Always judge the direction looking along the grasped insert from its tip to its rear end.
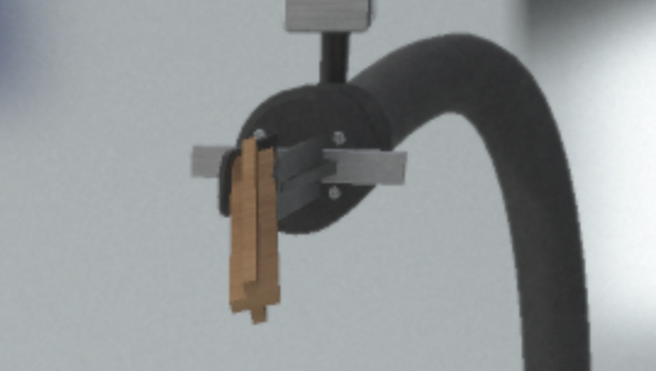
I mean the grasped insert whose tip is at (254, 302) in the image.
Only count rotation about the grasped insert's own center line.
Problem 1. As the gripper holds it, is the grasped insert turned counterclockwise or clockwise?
counterclockwise
